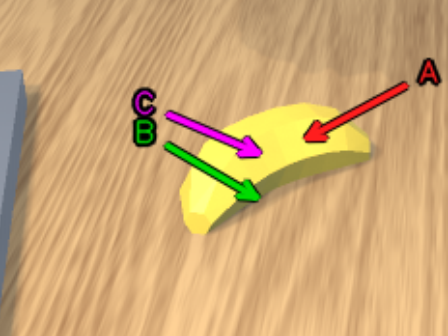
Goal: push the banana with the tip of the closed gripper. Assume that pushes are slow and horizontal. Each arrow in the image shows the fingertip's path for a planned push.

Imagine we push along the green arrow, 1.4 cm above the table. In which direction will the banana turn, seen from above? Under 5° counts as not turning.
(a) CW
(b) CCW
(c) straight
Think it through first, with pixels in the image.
The push goes from (167, 145) to (255, 197).
In the image, it goes mostly right.
The center of mass is at (268, 157). Projected to the push's height, it's at (267, 153).
The push's line passes below the center of mass.
Pushing right, below the center of mass, turns it counterclockwise.
Answer: b
